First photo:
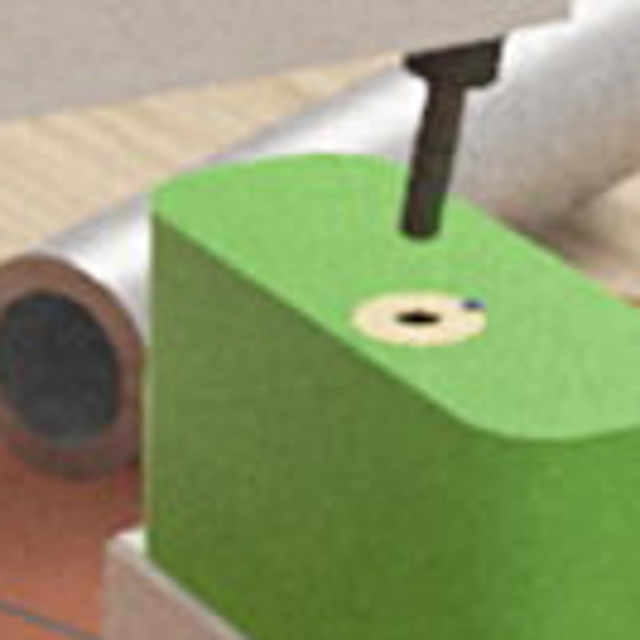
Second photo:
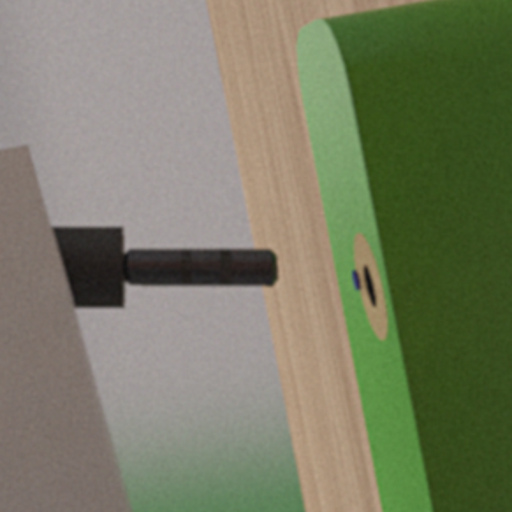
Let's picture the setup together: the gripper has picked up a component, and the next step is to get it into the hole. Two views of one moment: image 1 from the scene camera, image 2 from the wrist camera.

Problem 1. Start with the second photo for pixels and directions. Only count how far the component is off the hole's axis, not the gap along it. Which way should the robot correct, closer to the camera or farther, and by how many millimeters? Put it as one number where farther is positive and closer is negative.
+2.9 mm
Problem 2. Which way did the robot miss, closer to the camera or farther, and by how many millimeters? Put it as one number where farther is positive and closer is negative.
-2.9 mm
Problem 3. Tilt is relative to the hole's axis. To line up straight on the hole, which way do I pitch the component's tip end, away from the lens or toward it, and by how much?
Away from the lens, 2.6°
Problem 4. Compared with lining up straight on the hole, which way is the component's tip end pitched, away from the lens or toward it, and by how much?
Toward the lens, 2.6°
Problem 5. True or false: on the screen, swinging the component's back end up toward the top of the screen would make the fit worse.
True
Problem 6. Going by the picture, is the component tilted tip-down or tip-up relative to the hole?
tip-down
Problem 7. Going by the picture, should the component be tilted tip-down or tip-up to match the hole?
tip-up
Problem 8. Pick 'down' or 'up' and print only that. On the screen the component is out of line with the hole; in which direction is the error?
up
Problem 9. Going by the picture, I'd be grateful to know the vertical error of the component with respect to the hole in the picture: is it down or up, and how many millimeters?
Up, 2.9 mm
